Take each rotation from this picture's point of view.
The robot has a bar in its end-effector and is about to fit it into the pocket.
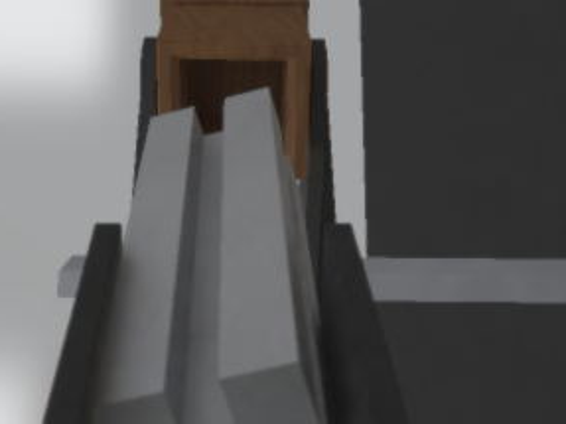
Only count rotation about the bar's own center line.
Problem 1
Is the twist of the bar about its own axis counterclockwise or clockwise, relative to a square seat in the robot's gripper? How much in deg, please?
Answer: Counterclockwise, 17°

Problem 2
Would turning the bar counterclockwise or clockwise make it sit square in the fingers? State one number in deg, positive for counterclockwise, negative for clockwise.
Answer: -17
